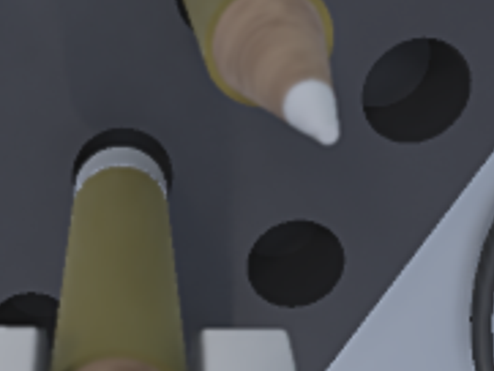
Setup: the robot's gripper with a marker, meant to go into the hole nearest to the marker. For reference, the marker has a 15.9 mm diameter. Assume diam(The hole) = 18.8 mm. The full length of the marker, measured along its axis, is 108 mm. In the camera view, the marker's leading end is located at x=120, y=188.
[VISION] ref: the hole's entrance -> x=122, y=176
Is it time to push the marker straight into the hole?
Yes. It's lined up and straight, so push it straight in.
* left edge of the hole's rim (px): x=72, y=176
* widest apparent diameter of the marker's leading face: 78 px
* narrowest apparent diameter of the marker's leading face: 73 px
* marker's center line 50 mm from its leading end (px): x=119, y=323
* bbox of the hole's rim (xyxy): [72, 127, 172, 223]
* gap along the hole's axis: 8.5 mm
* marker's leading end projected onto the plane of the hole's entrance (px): x=120, y=172
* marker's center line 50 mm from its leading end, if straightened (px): x=119, y=323
